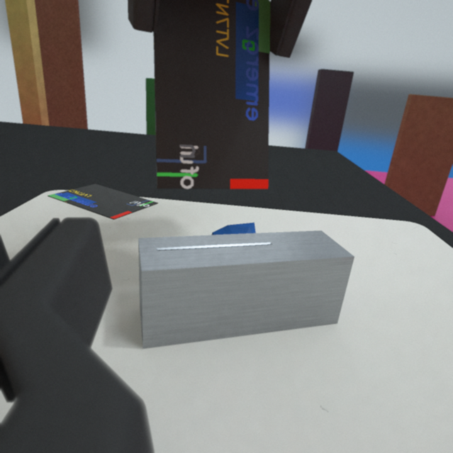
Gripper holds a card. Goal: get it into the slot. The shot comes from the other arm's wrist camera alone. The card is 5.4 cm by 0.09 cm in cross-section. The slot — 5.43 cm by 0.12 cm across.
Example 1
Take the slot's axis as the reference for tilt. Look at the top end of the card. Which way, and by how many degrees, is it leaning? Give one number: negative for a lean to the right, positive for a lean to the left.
+5°

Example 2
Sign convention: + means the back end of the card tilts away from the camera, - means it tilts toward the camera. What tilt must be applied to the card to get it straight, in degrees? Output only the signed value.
-17

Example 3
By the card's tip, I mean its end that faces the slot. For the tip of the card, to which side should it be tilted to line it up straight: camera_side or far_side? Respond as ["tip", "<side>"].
["tip", "far_side"]

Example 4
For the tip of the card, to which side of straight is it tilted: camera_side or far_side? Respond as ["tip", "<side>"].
["tip", "camera_side"]

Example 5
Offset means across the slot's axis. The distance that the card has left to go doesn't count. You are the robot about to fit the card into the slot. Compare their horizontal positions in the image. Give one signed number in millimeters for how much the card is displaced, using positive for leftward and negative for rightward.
+2.3 mm

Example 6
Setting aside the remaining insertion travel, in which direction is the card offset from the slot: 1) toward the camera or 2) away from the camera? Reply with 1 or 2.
2

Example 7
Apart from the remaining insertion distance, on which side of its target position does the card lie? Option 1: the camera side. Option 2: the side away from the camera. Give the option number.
2

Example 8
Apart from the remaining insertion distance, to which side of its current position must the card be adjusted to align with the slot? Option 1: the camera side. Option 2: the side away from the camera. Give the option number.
1
